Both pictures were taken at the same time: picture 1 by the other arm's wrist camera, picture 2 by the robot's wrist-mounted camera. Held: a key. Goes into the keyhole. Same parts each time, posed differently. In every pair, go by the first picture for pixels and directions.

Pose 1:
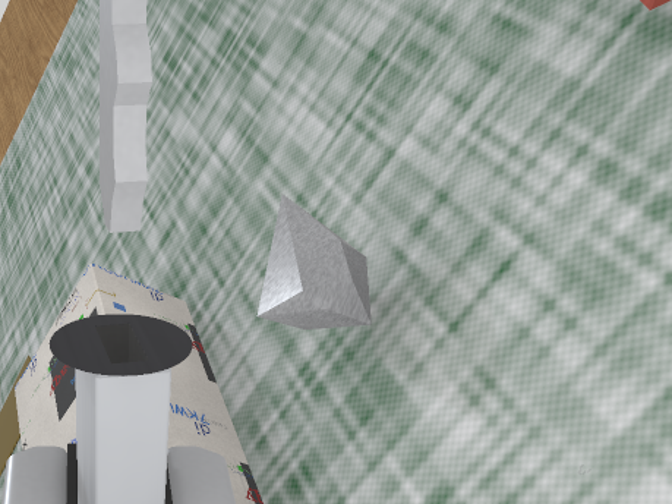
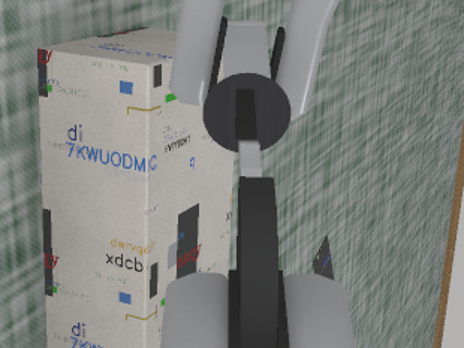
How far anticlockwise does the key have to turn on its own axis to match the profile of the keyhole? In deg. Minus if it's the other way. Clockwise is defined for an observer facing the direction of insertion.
0
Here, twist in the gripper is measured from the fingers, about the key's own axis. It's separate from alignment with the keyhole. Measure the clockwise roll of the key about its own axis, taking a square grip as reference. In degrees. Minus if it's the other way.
0
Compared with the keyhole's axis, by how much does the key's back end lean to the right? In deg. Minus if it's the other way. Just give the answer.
0

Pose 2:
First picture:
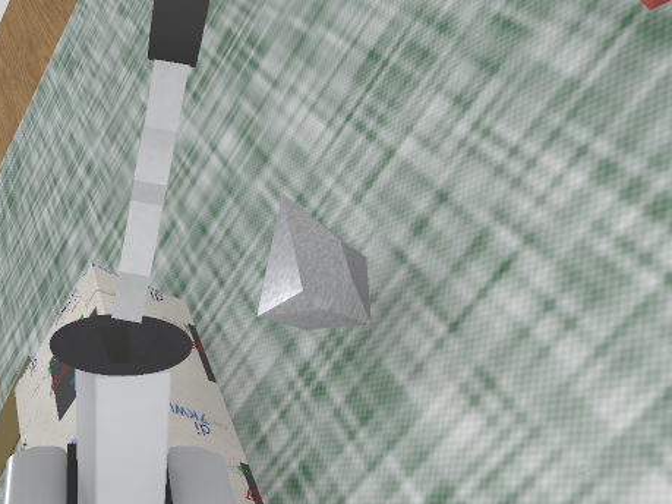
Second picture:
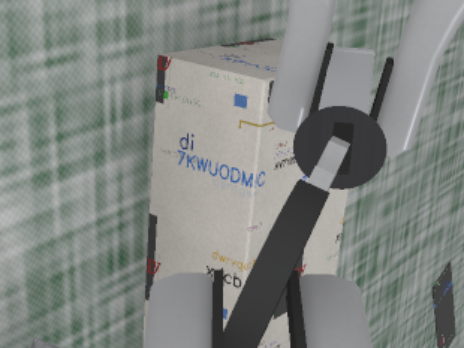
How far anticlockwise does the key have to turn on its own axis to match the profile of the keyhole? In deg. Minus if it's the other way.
17
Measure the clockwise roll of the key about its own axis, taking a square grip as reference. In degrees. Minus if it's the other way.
16
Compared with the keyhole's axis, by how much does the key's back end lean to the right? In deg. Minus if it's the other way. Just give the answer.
9

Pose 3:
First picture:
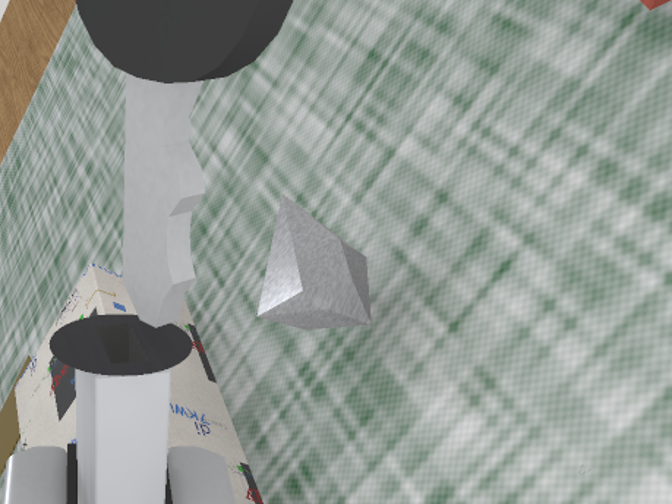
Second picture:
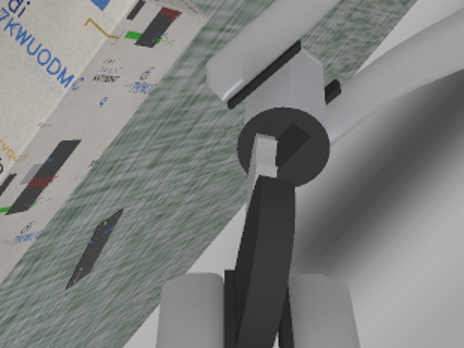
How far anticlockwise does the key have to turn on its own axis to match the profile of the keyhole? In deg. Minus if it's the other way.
-27
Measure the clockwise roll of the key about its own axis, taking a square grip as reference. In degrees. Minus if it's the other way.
10
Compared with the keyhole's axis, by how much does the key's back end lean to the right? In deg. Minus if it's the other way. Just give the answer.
0

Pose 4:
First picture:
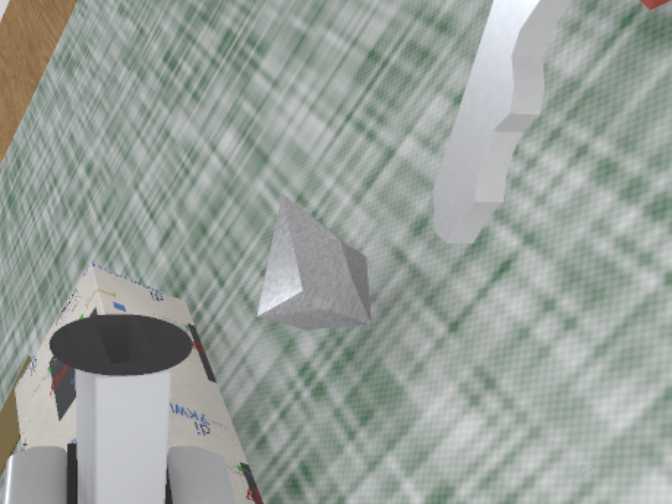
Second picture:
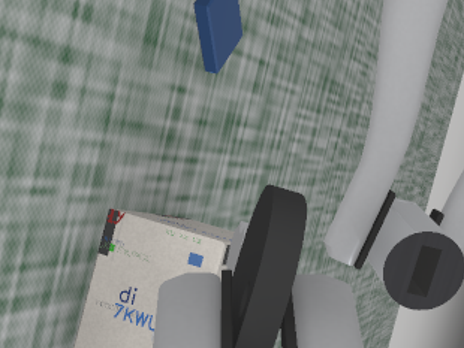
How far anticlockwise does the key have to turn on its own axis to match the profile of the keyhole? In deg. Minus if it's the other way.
3
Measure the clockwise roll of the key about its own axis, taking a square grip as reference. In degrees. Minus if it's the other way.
16
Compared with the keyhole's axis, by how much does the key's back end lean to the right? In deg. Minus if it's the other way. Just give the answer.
5

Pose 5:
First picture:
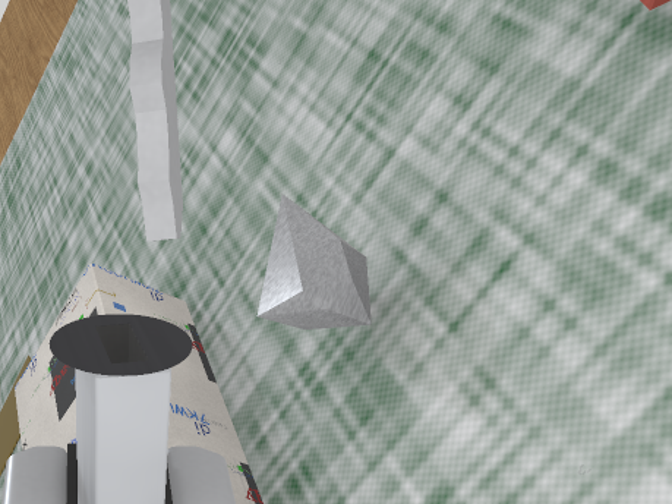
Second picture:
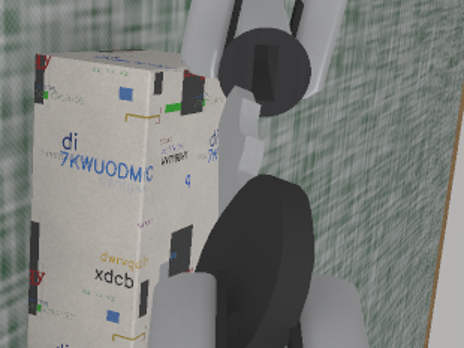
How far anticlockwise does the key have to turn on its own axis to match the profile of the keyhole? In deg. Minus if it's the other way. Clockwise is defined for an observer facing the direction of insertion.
24
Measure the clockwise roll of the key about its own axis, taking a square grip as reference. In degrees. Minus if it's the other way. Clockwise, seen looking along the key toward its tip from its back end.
27
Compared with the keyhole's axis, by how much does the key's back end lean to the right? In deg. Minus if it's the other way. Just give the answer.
-6
